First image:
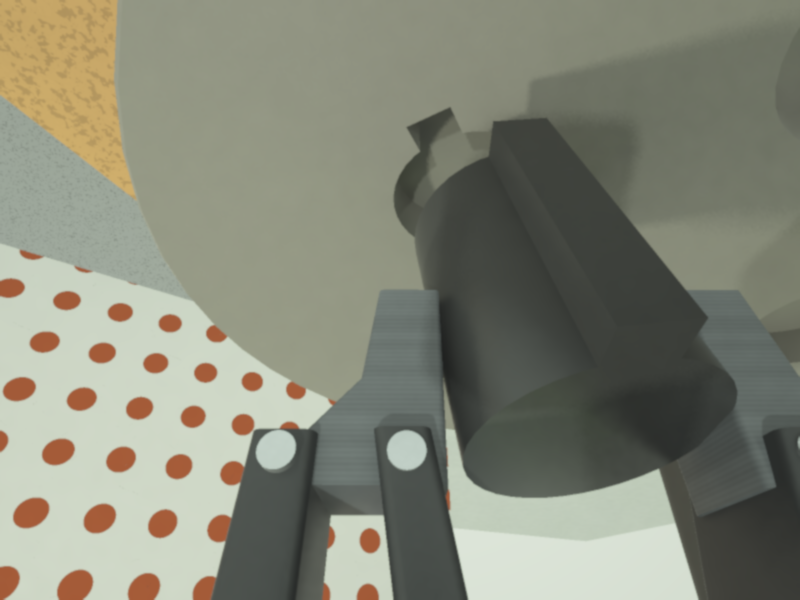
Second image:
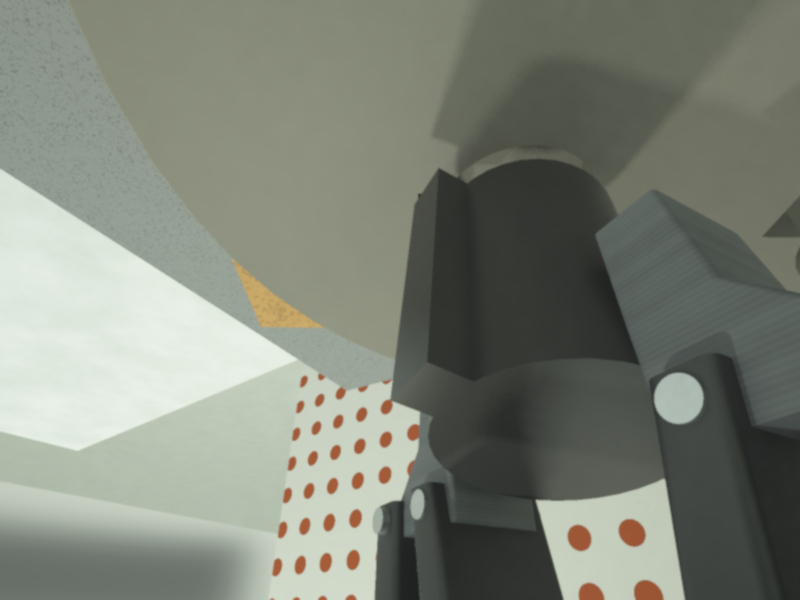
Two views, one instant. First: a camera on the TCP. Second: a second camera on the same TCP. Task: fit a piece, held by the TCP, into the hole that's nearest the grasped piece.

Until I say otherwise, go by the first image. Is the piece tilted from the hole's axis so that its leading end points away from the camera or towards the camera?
away
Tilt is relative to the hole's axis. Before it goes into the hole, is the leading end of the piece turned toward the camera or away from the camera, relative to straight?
away
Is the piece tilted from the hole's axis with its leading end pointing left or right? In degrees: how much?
9° left
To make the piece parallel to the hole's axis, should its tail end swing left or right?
left
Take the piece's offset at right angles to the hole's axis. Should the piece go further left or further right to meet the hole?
left
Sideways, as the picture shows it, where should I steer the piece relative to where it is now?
Further left
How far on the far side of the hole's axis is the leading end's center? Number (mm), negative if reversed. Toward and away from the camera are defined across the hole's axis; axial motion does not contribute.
-3.3
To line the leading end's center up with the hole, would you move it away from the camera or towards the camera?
away
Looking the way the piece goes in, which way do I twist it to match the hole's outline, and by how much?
Counterclockwise, 27°
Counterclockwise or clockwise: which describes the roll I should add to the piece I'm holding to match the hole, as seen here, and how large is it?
Counterclockwise, 27°.
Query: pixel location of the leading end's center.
(500, 232)
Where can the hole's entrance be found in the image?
(470, 199)
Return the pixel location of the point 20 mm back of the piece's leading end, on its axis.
(531, 301)
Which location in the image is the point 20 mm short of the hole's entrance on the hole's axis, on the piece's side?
(478, 265)
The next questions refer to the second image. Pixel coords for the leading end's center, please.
(523, 239)
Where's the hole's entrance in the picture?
(516, 210)
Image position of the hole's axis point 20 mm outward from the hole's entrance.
(530, 275)
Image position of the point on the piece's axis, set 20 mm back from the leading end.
(535, 305)
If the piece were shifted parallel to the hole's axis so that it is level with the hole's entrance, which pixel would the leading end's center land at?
(513, 190)
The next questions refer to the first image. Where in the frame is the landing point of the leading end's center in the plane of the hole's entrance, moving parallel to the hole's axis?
(492, 184)
